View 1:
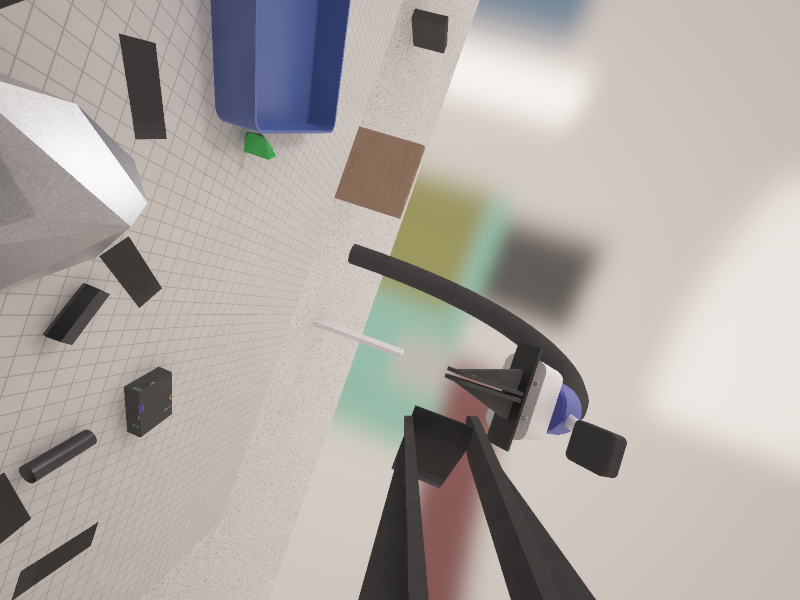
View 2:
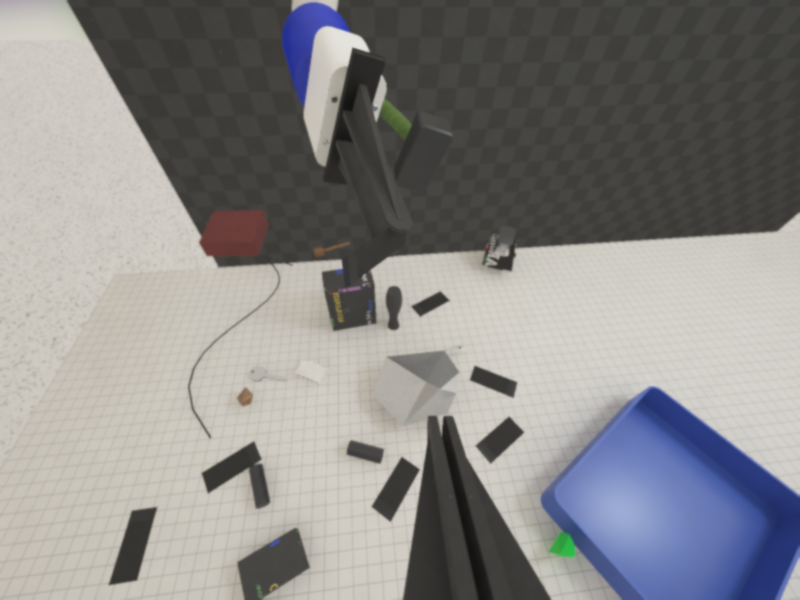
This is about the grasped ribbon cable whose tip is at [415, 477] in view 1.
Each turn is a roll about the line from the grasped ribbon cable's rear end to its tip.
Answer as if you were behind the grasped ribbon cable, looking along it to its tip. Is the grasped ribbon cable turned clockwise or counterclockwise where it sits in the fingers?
Clockwise

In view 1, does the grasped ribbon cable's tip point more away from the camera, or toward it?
Away

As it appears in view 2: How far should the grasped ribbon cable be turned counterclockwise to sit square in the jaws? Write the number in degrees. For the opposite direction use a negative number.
-18

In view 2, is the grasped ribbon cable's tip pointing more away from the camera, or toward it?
Toward
